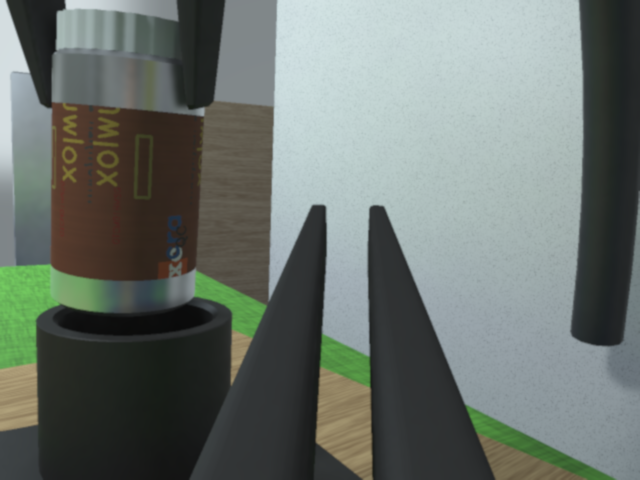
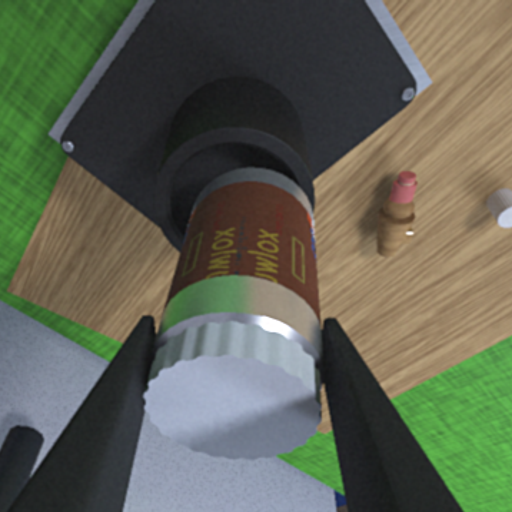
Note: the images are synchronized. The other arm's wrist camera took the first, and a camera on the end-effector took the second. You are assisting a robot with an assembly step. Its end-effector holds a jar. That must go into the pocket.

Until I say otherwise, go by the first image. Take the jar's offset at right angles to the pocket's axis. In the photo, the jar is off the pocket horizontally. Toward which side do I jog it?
The right side
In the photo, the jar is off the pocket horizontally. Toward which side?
The left side
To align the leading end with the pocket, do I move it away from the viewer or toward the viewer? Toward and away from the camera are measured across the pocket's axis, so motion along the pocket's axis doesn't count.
Toward
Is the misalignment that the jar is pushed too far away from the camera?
Yes
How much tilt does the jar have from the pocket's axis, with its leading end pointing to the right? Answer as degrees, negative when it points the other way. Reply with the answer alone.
-2
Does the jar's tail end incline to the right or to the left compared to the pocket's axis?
Right
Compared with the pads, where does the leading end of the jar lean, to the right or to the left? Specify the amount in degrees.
Left, 4°
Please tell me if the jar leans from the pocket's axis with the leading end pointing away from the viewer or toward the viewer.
Away
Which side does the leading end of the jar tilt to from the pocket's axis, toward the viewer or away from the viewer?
Away
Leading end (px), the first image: (125, 296)
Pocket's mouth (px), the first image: (138, 313)
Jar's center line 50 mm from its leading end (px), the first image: (129, 167)
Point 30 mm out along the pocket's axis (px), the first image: (138, 234)
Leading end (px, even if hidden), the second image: (251, 224)
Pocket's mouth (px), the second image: (233, 209)
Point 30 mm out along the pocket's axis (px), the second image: (231, 251)
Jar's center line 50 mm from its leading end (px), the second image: (243, 298)
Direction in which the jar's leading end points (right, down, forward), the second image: [0.12, -0.72, 0.69]
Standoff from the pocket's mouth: 5.0 mm
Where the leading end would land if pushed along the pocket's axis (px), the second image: (251, 217)
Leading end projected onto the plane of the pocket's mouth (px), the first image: (125, 308)
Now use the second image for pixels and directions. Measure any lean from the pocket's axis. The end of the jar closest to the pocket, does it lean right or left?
It leans right.
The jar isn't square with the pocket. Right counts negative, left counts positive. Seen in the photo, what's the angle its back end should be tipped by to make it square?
-4°
